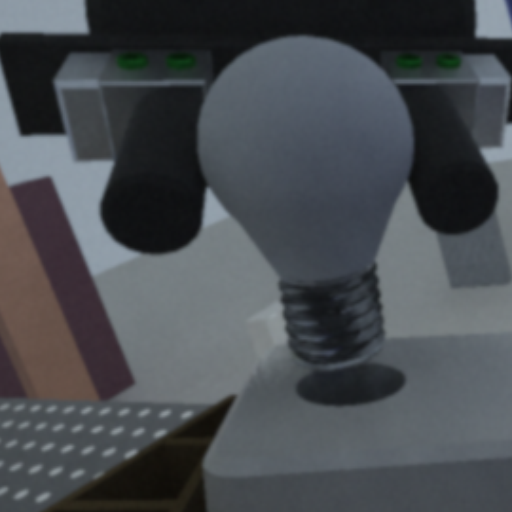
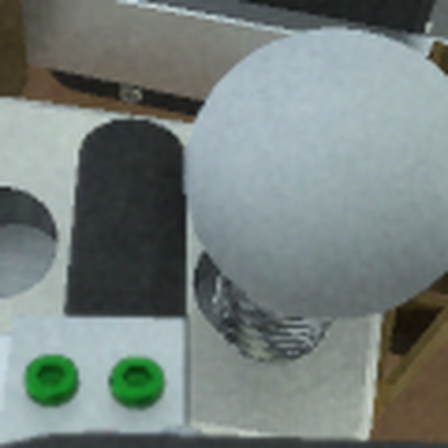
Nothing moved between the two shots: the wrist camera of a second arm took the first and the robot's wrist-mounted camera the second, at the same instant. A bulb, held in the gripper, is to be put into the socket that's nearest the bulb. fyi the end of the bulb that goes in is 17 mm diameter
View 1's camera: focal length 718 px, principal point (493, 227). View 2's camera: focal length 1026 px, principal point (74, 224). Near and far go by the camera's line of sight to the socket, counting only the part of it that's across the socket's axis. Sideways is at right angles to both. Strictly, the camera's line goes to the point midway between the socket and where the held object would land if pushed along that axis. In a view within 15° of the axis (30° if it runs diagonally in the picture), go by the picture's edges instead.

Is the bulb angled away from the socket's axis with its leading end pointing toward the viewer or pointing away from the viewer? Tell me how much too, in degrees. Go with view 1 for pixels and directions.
9.8° away
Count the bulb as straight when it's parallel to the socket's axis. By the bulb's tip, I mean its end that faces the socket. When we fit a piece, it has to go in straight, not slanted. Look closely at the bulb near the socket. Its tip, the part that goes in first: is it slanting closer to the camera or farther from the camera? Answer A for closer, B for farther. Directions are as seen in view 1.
B
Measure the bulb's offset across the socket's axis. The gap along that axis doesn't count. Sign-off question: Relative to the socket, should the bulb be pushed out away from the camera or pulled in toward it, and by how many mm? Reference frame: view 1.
In toward the camera, 5.6 mm
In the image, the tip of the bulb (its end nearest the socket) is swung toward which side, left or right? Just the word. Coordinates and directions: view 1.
right
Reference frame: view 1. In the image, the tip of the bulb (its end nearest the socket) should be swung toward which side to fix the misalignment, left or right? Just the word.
left
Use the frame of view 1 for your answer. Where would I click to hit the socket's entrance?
(351, 382)
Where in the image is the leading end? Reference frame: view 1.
(338, 347)
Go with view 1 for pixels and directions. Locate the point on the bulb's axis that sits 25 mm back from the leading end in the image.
(319, 214)
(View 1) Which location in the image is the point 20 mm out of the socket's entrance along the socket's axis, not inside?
(346, 268)
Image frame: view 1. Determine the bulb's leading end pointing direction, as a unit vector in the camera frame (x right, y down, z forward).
[0.05, 0.93, 0.36]
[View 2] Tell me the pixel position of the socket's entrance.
(255, 283)
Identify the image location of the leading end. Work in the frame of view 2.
(269, 312)
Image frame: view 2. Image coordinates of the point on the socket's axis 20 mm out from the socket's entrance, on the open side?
(268, 238)
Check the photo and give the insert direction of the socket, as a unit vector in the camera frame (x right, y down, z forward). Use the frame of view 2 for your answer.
[0.08, 0.35, 0.93]
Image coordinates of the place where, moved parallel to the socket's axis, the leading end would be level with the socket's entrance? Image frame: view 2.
(266, 320)
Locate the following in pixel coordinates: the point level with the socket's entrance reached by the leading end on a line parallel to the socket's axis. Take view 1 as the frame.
(339, 371)
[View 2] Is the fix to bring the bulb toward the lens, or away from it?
Away from the lens, 5.0 mm.
